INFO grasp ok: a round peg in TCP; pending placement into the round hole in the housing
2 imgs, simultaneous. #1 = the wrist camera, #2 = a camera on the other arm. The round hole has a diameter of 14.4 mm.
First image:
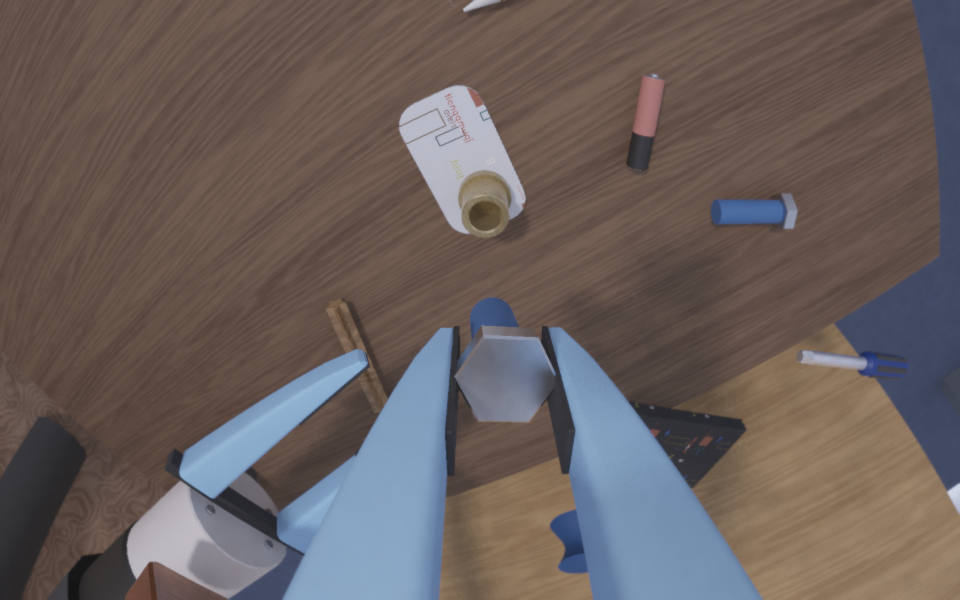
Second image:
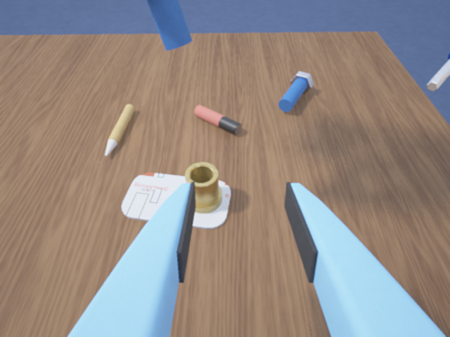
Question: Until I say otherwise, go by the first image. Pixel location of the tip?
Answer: [491, 318]
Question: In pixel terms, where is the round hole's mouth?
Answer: [485, 217]
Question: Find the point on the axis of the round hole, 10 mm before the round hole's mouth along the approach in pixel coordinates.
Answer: [485, 227]
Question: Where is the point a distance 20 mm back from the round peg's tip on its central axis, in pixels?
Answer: [497, 340]
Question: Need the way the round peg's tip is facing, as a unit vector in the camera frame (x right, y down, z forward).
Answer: [-0.04, -0.24, 0.97]
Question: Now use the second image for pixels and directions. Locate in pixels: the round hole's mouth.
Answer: [201, 173]
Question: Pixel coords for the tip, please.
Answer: [179, 45]
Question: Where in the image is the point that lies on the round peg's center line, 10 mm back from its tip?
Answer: [170, 21]
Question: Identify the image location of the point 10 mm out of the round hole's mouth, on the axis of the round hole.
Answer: [200, 162]
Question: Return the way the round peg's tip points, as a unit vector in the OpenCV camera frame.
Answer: [0.30, 0.81, 0.51]
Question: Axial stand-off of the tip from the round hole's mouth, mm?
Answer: 80.2 mm
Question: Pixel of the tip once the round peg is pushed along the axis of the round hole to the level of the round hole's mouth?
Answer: [194, 169]
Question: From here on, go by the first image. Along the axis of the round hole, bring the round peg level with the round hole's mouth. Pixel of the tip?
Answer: [486, 203]
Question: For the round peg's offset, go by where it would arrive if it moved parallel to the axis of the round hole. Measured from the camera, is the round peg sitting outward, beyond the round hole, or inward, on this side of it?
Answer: Inward
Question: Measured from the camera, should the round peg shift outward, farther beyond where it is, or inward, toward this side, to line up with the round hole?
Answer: Outward
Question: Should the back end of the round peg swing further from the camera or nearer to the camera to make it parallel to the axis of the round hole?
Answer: Further
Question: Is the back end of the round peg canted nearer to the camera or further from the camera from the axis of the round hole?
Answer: Nearer
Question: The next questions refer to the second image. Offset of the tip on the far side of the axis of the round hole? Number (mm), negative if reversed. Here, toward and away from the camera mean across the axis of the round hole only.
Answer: 4.6
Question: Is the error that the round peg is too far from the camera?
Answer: Yes
